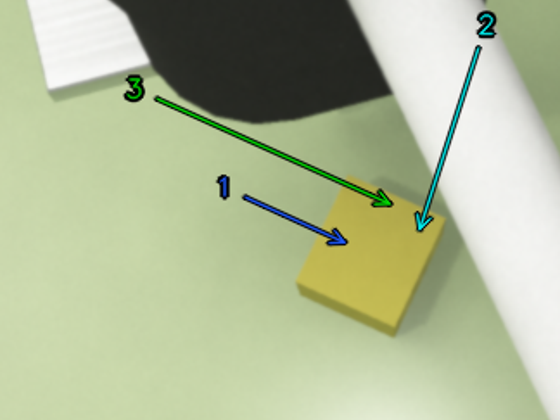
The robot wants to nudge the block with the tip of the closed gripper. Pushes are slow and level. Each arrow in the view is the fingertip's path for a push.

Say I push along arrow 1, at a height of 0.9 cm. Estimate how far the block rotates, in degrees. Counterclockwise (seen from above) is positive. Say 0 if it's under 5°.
0
